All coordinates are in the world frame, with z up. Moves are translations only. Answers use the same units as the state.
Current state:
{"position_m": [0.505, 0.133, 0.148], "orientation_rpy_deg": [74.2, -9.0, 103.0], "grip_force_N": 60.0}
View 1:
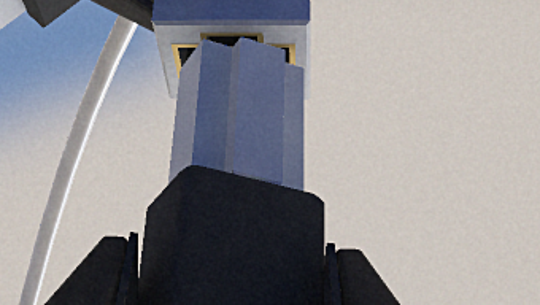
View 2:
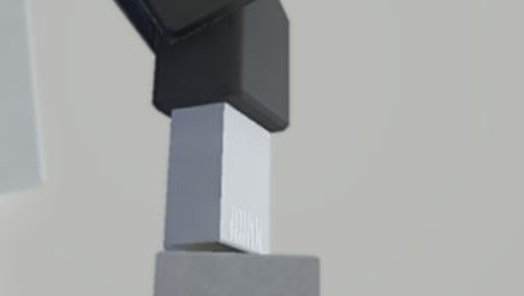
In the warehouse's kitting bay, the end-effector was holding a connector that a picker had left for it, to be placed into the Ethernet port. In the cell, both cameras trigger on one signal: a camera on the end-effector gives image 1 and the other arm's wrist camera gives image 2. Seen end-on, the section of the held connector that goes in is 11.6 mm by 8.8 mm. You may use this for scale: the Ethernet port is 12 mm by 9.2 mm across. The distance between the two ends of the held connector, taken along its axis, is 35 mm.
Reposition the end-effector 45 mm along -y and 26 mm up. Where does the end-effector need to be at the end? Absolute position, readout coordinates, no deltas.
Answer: [0.505, 0.088, 0.174]
